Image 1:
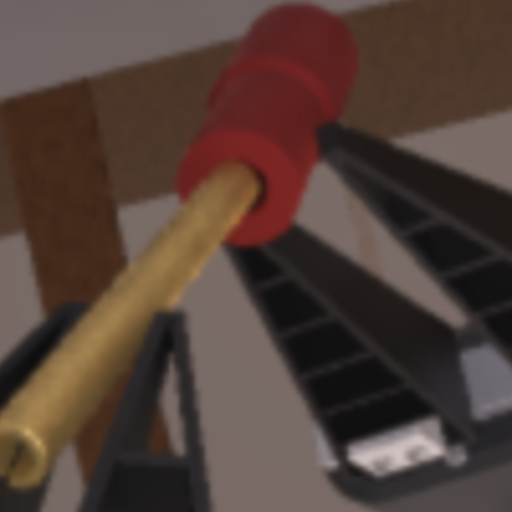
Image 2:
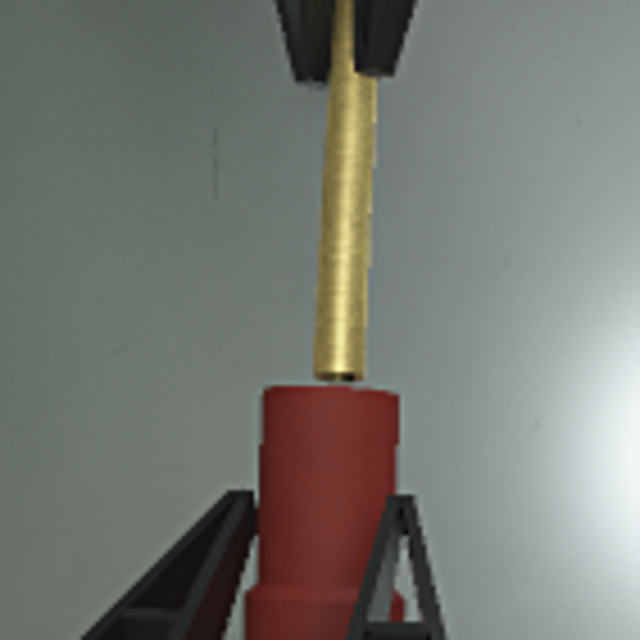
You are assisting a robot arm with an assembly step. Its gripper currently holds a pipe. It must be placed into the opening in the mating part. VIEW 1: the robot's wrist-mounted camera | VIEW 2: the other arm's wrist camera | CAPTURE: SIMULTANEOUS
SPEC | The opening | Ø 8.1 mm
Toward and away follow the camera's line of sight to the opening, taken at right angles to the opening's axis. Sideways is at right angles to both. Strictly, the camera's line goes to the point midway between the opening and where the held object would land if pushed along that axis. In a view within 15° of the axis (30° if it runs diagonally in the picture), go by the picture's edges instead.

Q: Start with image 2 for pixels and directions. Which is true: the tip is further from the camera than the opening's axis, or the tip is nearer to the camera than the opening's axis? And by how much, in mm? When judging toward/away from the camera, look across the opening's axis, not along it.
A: Further, 1 mm
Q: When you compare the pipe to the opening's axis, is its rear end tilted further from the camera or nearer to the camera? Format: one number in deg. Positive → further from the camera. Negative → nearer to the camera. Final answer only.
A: 7
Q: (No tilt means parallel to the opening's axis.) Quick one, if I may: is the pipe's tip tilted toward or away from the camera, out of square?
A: Toward
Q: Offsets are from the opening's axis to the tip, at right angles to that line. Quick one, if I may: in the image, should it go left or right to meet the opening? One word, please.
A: left
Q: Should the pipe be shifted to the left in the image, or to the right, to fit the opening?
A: It should be shifted to the left.
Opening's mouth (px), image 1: (238, 188)
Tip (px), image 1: (233, 184)
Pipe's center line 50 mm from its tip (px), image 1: (110, 334)
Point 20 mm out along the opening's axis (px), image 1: (208, 252)
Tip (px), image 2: (338, 377)
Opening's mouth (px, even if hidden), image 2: (331, 393)
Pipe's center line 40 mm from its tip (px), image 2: (351, 106)
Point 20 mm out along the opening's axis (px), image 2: (338, 246)
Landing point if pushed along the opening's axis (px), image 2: (337, 394)
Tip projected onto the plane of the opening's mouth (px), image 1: (237, 178)
